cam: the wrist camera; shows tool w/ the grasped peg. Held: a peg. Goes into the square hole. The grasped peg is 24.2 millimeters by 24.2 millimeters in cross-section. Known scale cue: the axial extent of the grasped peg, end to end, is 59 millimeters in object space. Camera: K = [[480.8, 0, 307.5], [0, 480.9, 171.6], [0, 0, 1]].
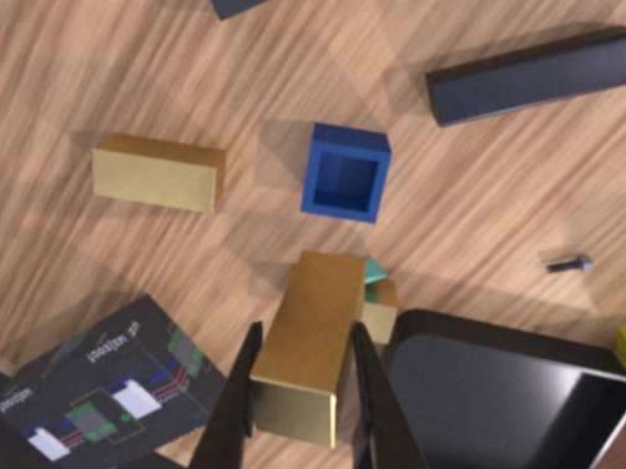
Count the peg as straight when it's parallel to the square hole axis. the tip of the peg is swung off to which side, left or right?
right
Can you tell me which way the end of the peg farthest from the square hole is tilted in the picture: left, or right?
Left
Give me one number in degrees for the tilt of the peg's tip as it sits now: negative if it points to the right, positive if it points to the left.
-11°
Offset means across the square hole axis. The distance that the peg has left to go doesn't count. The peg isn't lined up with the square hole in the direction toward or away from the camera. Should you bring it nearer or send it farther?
Nearer
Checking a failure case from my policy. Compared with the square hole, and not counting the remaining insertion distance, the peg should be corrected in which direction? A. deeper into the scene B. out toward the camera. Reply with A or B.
B
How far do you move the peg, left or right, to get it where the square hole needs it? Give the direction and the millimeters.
4.0 mm right
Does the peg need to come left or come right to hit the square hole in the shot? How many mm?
Right, 4.0 mm
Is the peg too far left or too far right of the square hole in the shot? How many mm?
Left, 4.0 mm
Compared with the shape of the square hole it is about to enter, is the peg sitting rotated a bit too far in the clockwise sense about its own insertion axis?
No
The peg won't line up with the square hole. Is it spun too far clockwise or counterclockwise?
It's spun 9° too far counterclockwise.
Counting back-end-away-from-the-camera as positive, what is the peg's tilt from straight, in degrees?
6 degrees
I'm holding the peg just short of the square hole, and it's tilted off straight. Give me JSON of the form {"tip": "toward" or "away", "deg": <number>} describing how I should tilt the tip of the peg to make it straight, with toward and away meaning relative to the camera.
{"tip": "away", "deg": 6}
